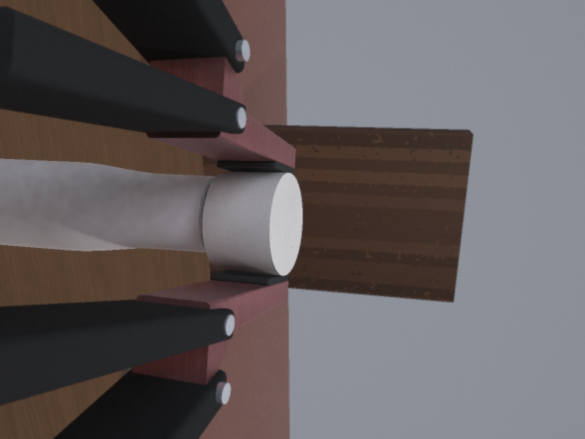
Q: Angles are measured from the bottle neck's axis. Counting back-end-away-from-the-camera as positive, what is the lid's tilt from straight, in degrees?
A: -7 degrees
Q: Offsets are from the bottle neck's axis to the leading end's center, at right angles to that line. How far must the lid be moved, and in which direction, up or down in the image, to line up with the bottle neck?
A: 1.7 mm up
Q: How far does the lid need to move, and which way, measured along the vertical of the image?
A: 1.7 mm toward the top
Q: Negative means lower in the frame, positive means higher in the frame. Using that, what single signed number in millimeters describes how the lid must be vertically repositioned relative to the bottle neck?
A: +1.7 mm
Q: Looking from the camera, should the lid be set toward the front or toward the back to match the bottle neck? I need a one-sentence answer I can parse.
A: It should be set toward the back.
